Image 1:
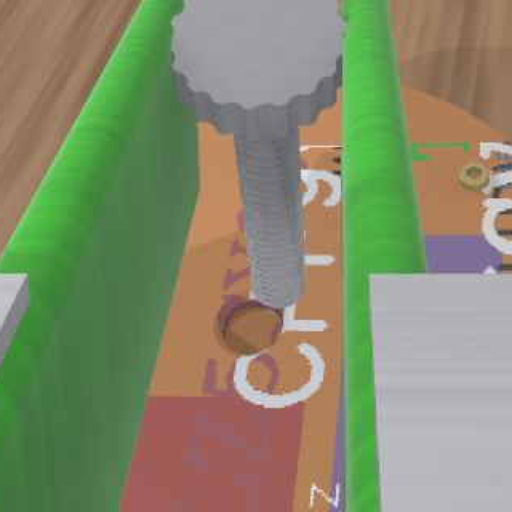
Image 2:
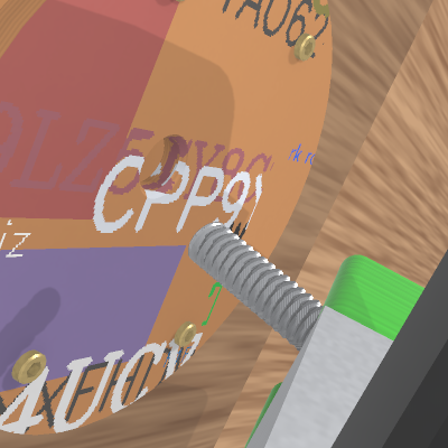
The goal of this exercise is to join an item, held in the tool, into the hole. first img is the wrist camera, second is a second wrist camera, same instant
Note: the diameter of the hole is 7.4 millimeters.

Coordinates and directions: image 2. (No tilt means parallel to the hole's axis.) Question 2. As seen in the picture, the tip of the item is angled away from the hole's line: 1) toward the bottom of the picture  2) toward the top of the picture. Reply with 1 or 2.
2
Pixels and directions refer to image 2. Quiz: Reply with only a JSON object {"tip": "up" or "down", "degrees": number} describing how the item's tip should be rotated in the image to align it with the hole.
{"tip": "down", "degrees": 10}
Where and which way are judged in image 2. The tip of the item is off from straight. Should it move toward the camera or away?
toward
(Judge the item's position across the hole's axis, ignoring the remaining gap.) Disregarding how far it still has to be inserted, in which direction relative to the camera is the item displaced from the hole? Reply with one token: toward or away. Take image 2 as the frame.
toward
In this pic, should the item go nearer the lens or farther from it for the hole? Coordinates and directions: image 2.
Farther
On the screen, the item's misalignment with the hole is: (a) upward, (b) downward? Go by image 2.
(b) downward
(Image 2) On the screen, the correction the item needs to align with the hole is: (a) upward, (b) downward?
(a) upward
